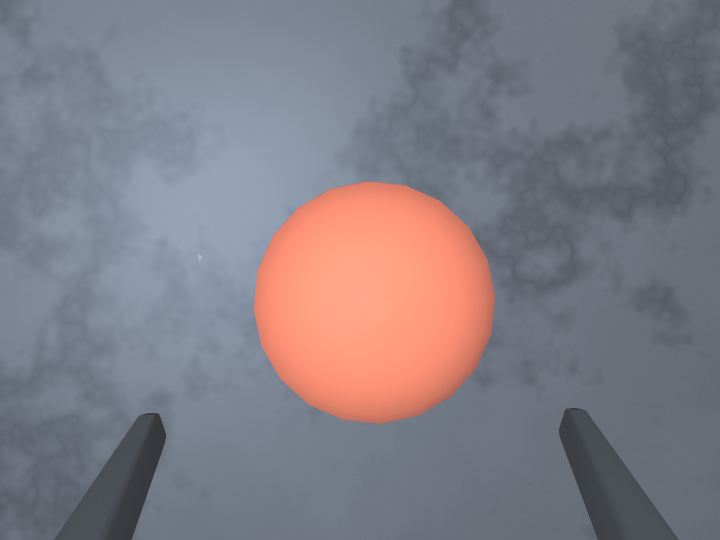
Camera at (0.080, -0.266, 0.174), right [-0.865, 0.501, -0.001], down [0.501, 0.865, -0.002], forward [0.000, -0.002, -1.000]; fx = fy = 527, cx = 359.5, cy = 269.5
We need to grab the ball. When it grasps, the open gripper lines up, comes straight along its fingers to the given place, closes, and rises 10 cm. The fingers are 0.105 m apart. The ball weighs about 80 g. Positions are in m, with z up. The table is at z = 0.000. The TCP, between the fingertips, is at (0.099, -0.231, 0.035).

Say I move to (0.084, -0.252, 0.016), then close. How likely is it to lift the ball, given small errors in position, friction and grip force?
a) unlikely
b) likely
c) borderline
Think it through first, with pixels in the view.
Open fingertips: (195, 321) and (545, 317)
Their height above the table: 0.016 m
Way in: clear.
The fingers overlap it by 0.040 m from their tips.
Width at the pads: 0.059 m
Once gripped, the pads press on it about 10° from head-on.
Weight: about 80 g
Center of mass: (373, 300)
The pads can hold that.
Answer: b

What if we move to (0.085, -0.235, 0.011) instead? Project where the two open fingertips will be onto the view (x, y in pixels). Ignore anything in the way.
(226, 366) and (566, 362)

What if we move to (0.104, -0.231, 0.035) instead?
(146, 434) and (545, 429)

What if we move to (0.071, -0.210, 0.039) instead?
(295, 442) and (705, 438)

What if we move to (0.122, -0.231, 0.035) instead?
(88, 467) and (487, 463)

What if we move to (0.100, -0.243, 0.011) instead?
(171, 371) and (510, 367)

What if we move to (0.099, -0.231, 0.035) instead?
(163, 424) and (561, 420)
